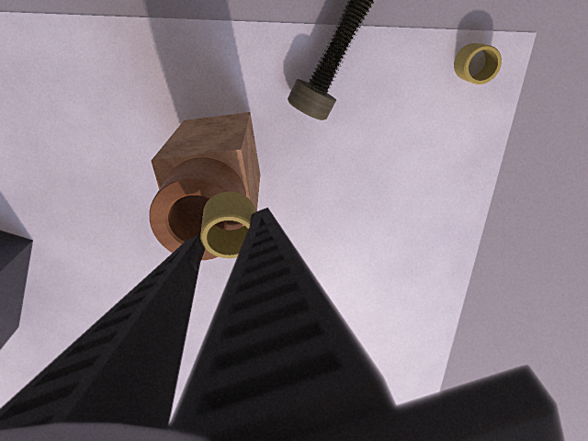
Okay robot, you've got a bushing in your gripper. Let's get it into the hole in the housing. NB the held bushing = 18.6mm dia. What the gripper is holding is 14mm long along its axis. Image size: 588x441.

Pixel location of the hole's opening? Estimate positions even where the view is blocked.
(196, 221)

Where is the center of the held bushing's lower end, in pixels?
(229, 213)

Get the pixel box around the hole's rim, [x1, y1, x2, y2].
[167, 196, 224, 246]

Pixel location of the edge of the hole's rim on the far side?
(189, 244)

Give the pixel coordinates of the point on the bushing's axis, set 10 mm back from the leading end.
(229, 230)

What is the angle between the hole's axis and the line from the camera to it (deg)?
29°

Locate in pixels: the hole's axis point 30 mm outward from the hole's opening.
(179, 266)

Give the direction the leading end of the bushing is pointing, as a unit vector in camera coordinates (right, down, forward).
[-0.11, -0.59, 0.80]

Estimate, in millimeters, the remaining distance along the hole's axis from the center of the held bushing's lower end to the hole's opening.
3.9 mm

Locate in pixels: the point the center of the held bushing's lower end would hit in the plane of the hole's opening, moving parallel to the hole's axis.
(230, 209)

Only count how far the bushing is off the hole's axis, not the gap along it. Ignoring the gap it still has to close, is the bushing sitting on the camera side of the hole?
Yes

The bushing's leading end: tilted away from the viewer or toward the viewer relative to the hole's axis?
Toward

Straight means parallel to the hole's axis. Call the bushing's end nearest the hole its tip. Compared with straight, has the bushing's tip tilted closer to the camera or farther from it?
Closer to the camera.

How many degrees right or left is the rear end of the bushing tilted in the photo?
7° right.

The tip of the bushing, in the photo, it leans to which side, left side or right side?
left
